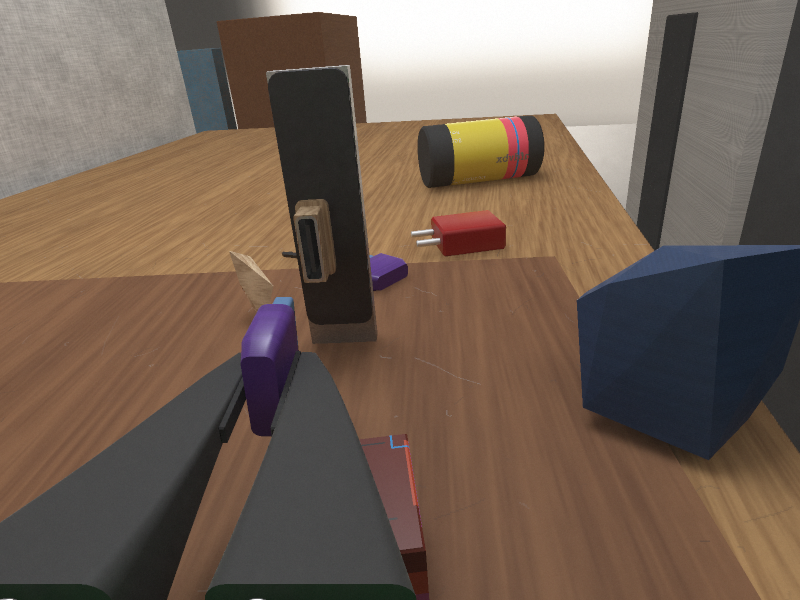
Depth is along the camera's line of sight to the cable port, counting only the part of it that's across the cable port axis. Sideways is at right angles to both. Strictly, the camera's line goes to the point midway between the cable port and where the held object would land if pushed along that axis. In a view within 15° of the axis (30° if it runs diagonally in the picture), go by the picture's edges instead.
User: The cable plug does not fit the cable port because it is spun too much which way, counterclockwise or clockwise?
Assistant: clockwise

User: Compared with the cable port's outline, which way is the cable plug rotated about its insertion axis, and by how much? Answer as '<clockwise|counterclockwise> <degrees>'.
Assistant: clockwise 4

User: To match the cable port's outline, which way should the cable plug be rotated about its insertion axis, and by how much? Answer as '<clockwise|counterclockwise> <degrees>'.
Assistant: counterclockwise 4

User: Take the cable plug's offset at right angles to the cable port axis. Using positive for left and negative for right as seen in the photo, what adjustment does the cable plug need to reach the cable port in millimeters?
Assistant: +5.7 mm

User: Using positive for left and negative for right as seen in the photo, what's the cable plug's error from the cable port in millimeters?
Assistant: -5.7 mm

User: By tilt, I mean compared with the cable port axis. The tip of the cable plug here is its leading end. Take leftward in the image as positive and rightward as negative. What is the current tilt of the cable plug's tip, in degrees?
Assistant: 2°

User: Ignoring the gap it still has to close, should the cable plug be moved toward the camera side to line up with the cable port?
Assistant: Yes
